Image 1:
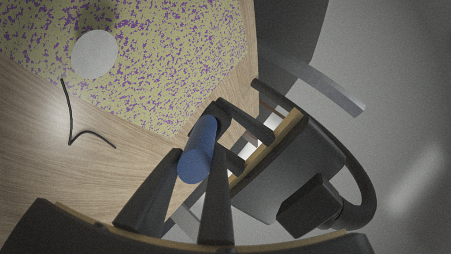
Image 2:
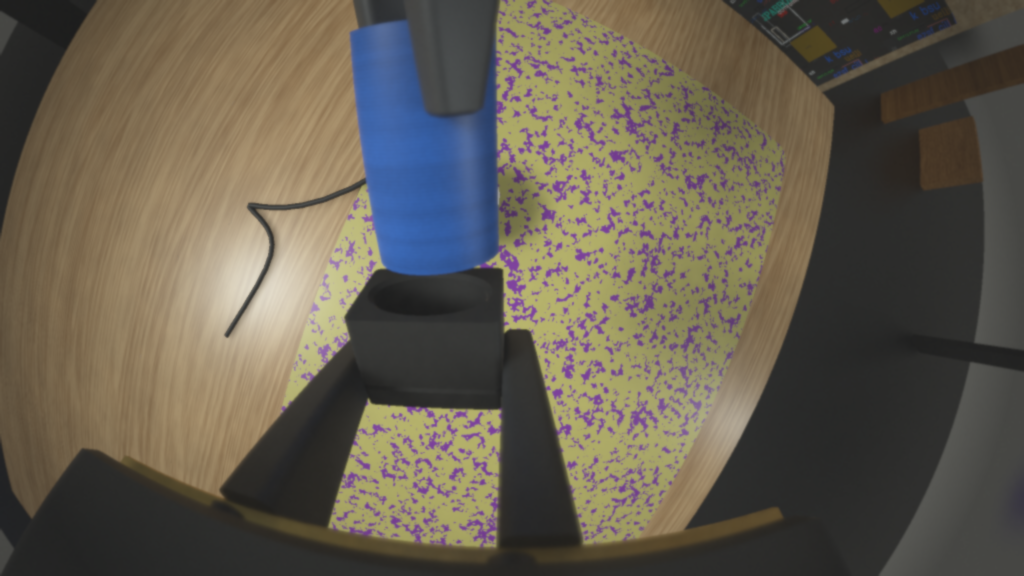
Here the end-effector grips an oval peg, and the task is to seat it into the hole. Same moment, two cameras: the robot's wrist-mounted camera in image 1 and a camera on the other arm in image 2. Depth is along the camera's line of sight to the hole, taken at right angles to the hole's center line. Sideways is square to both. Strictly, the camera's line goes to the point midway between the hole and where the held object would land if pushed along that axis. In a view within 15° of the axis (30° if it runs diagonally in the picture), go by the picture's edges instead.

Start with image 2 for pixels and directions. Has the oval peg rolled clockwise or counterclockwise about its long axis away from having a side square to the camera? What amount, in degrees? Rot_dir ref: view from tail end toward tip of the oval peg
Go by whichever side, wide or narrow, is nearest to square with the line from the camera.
clockwise, 3 degrees
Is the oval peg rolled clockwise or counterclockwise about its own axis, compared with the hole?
counterclockwise
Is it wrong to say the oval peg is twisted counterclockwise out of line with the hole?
No
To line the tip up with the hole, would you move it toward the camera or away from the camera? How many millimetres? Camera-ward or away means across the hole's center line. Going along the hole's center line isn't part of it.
toward, 2.0 mm
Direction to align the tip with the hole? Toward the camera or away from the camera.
toward
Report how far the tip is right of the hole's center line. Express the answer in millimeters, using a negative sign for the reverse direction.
3.1
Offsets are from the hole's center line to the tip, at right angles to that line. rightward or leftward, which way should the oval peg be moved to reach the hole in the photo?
leftward
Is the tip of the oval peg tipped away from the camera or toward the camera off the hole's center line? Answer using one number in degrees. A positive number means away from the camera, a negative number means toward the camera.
6
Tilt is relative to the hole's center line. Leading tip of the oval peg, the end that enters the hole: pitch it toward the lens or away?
Toward the lens
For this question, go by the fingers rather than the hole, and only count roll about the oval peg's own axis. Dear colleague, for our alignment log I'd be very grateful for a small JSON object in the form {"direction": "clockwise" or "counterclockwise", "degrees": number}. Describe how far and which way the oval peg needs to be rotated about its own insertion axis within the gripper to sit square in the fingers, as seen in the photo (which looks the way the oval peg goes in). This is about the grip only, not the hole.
{"direction": "counterclockwise", "degrees": 26}
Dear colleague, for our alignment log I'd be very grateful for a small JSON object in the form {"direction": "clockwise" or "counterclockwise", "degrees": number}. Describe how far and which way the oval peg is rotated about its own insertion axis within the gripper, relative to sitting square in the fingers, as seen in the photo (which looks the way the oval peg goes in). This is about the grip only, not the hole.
{"direction": "clockwise", "degrees": 26}
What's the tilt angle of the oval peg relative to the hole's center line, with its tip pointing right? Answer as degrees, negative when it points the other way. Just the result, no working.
1
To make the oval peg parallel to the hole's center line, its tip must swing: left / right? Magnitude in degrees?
left, 1 degree
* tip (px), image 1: (204,129)
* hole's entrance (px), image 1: (208,130)
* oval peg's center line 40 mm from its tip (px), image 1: (194,163)
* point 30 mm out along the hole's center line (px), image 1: (198,149)
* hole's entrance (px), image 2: (428,291)
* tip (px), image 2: (439,252)
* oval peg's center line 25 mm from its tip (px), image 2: (428,128)
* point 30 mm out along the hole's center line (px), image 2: (414,142)
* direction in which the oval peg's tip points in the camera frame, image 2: [0.00, 0.82, 0.58]
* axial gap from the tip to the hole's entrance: 7.4 mm
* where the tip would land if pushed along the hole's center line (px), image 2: (442,285)
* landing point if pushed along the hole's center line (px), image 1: (207,125)
